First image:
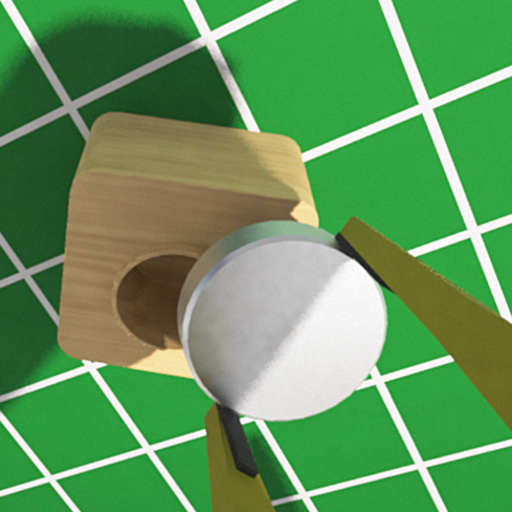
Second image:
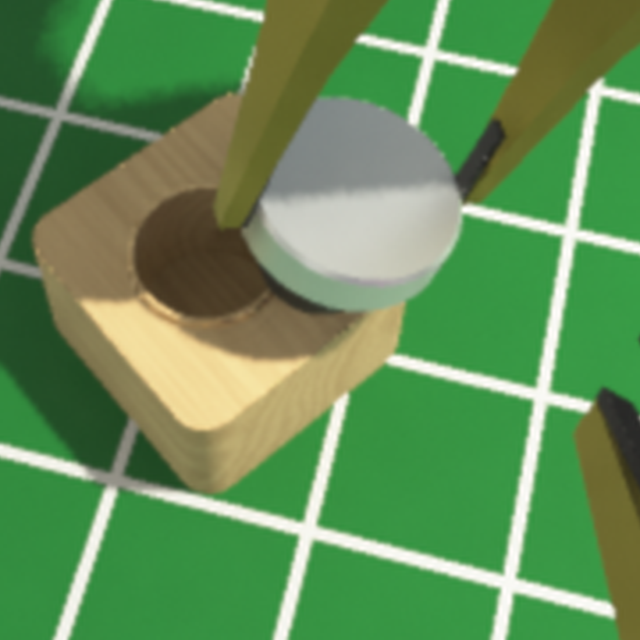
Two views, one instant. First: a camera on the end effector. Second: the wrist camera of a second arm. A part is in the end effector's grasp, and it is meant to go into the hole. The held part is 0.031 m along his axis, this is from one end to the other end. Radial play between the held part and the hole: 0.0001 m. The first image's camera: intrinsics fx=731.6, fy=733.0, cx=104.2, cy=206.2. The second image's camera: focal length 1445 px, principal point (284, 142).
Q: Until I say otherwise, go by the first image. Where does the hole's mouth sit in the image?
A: (174, 304)
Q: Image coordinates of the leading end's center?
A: (254, 278)
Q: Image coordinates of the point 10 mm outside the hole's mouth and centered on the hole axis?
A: (173, 327)
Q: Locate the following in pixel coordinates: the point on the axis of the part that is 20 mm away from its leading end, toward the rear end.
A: (273, 311)
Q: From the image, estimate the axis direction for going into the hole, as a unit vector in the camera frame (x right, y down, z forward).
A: [0.12, -0.49, 0.86]
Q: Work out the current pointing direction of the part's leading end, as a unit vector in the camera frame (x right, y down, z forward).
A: [-0.02, -0.29, 0.96]
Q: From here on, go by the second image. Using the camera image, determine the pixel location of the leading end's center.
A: (313, 264)
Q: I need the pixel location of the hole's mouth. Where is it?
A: (207, 251)
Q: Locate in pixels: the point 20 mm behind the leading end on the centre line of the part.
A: (341, 215)
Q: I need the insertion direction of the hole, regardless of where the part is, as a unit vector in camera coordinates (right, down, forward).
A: [-0.01, 0.54, 0.84]
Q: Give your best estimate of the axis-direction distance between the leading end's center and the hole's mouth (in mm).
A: 3.3
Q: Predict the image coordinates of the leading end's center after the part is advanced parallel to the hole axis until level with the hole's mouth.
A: (313, 271)
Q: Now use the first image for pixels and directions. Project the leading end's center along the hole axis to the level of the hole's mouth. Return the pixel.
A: (253, 270)
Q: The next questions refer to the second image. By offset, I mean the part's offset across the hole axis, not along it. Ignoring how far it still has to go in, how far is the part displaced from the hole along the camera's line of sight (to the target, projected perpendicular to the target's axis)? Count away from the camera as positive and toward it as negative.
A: -5.2 mm
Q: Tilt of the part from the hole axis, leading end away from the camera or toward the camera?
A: toward
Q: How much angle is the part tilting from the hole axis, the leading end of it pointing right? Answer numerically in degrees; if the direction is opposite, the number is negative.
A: -15
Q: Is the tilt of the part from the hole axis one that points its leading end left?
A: yes
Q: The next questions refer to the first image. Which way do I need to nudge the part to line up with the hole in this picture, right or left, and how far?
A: Left, 21.0 mm
